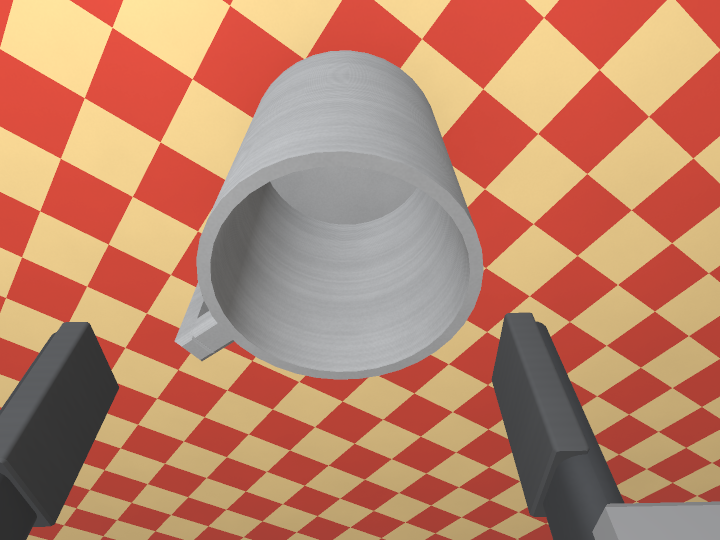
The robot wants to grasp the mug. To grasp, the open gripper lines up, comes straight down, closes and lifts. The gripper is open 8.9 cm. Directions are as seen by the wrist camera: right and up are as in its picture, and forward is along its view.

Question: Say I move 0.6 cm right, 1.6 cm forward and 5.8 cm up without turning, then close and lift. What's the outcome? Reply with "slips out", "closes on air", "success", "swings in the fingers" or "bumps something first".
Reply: slips out
